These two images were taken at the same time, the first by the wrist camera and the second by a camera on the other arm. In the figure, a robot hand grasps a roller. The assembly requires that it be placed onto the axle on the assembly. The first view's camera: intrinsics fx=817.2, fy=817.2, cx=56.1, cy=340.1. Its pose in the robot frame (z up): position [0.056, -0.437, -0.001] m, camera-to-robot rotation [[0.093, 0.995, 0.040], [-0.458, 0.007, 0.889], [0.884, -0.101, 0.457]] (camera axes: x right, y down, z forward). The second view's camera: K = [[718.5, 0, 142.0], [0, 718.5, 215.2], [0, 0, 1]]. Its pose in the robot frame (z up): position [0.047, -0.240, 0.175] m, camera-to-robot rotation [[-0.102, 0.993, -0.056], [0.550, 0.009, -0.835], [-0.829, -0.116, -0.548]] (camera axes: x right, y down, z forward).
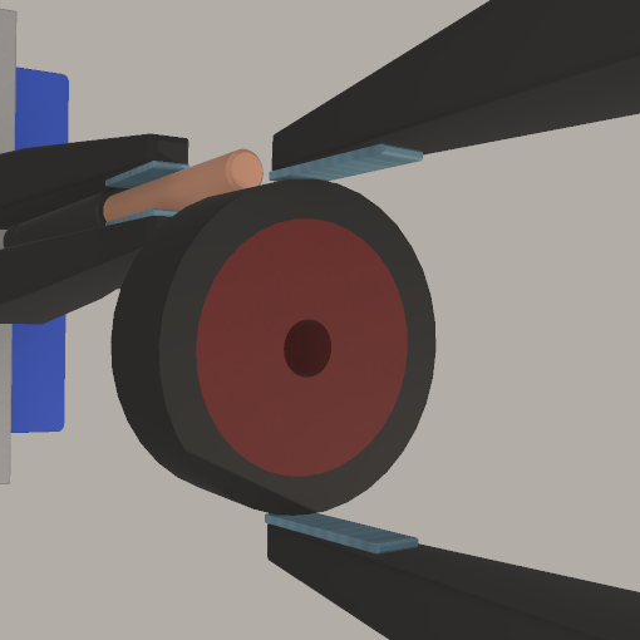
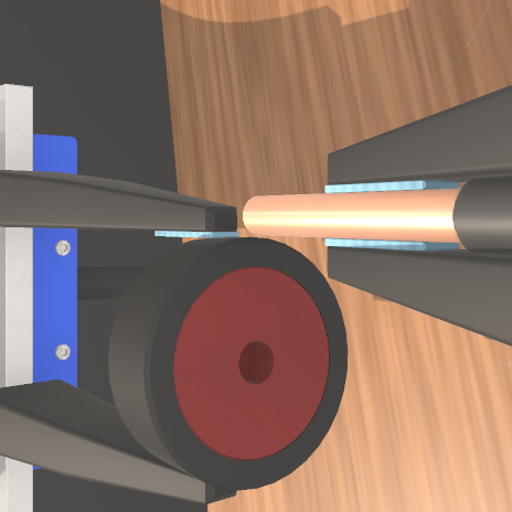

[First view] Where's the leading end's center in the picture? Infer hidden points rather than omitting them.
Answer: x=244, y=343
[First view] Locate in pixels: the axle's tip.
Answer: x=247, y=170
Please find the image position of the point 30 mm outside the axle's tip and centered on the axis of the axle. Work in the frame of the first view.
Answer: x=394, y=123
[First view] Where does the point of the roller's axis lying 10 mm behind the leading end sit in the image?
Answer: x=285, y=346
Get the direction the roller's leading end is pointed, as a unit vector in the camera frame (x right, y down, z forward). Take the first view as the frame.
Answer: [-0.37, -0.04, 0.93]
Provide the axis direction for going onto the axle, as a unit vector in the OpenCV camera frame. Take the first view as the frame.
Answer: [-0.39, 0.00, 0.92]
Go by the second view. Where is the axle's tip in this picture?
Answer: x=256, y=215
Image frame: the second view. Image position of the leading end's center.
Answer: x=256, y=362
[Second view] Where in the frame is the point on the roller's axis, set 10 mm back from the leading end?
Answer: x=225, y=355
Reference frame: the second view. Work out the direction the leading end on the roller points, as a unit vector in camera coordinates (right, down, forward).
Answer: [0.47, -0.04, -0.88]
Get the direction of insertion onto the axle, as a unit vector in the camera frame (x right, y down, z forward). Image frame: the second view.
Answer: [0.48, 0.00, -0.88]
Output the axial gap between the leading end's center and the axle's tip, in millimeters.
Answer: 1.5 mm
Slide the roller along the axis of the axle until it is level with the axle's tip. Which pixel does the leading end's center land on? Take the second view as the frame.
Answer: x=261, y=364
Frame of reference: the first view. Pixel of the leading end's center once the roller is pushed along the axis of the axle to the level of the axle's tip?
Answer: x=238, y=343
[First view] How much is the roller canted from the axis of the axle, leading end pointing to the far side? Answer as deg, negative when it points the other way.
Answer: 1.5
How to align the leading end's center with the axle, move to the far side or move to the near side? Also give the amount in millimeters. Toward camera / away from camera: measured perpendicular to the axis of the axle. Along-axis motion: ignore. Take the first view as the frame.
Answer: Far side, 6.1 mm
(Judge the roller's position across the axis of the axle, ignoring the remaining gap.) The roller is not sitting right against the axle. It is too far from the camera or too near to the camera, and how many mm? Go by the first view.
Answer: Too near to the camera, by 6.1 mm.
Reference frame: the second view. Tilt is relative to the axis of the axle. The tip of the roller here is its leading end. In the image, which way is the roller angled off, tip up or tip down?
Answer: Tip up
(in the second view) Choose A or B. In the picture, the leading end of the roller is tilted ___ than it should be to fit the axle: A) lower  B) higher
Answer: B
